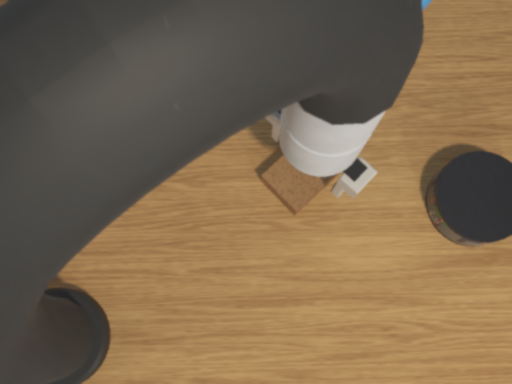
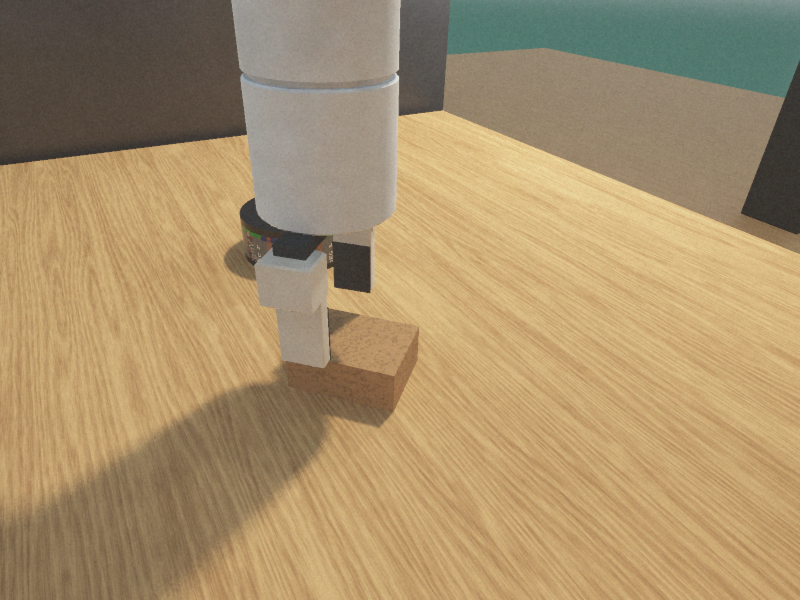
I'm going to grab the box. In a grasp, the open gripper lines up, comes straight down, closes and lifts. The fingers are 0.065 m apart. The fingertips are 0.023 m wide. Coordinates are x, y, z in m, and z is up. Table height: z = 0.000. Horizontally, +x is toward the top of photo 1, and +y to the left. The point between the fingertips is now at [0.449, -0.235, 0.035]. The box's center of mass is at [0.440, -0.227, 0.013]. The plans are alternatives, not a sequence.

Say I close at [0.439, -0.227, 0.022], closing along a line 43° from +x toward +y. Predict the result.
It's held firmly, and lifts cleanly.

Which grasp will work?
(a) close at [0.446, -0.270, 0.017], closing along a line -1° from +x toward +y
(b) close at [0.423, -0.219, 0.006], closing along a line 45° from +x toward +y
(b)

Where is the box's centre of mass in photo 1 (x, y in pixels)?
[301, 174]

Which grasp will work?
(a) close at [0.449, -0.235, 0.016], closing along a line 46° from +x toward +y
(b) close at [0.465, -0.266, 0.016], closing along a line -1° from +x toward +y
(a)

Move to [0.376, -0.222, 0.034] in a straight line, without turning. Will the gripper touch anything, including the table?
No

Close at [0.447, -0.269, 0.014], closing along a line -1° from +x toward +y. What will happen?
It slips out as the fingers close.
